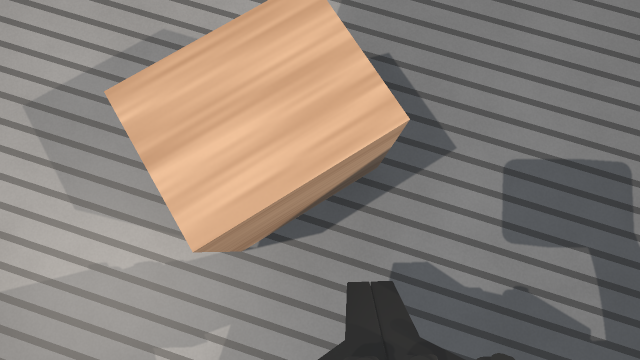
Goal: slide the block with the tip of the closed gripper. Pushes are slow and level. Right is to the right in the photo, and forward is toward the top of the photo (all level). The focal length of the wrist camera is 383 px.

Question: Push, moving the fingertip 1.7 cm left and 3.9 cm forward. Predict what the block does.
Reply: It slides, and turns counterclockwise by about 10° (seen from above).

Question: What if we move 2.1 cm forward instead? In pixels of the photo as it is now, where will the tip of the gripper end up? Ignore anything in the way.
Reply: [367, 220]

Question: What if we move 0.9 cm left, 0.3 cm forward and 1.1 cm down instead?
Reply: [333, 284]

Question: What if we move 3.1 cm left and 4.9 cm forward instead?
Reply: [257, 124]

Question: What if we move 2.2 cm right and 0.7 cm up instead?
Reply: [461, 303]

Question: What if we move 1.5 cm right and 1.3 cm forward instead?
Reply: [424, 251]
